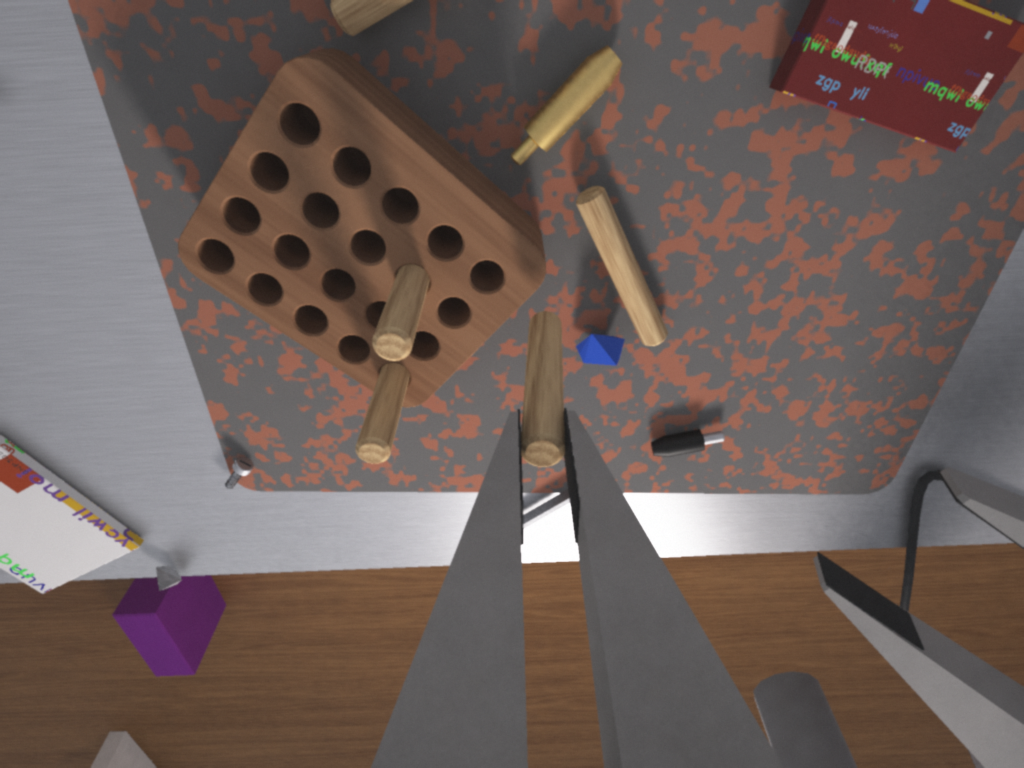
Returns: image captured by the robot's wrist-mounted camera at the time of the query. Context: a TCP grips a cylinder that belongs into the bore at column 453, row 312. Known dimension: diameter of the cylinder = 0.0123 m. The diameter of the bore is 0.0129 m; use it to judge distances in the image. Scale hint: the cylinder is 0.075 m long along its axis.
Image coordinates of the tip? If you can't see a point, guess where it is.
(545, 323)
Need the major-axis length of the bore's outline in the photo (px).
33
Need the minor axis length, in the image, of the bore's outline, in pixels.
29
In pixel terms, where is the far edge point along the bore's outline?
(454, 327)
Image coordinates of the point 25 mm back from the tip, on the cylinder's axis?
(544, 358)
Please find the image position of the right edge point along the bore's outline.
(470, 313)
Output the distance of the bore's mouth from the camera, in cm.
23.1 cm
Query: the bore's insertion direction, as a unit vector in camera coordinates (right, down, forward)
[-0.01, -0.56, 0.83]
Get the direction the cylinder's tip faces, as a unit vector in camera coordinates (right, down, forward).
[0.06, -0.55, 0.83]
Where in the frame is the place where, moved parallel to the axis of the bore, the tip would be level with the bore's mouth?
(543, 312)
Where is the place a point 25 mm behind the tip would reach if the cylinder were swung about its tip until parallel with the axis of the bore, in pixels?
(549, 358)
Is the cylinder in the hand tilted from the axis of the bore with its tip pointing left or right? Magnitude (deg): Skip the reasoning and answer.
4° right
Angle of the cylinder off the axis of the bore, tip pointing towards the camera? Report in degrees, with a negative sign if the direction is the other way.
0
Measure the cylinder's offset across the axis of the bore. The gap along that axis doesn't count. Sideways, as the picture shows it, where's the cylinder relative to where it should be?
Too far right
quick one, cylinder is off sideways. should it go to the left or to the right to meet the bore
to the left
